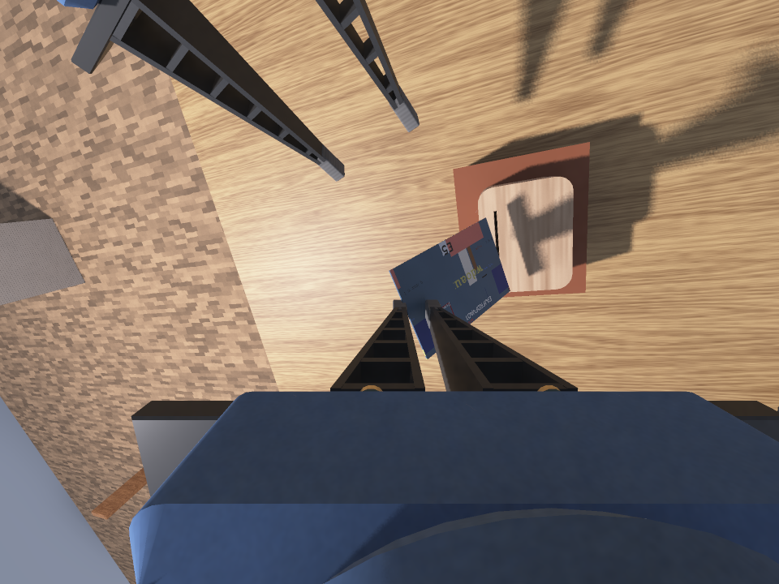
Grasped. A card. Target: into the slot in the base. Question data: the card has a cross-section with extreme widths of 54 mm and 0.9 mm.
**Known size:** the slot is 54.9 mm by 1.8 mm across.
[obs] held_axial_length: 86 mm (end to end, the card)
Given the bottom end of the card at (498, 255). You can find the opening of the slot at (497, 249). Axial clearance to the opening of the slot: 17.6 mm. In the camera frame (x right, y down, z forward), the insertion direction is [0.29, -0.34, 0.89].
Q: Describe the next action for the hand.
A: Tilt the card's rear end 32 degrees right and 13 degrees up in the image, pivoting on its leading end. Turn it 13 degrees clockwise, as seen from its rear end. Then slide it straight in.
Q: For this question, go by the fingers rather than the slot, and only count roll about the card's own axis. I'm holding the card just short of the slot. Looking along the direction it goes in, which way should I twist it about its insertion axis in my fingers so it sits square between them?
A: Clockwise
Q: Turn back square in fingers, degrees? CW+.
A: +35°
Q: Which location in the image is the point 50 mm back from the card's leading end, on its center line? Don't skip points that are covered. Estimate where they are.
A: (451, 287)
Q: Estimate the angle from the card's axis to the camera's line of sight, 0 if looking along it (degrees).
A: 39 degrees
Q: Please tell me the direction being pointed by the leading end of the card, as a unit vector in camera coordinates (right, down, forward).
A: [0.74, -0.44, 0.51]
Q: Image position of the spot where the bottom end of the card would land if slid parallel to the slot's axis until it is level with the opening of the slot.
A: (497, 249)
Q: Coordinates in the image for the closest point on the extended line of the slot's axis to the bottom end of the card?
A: (498, 255)
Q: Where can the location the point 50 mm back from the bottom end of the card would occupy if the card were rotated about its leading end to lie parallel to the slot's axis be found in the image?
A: (501, 277)
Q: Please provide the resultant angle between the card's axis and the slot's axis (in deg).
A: 35 degrees
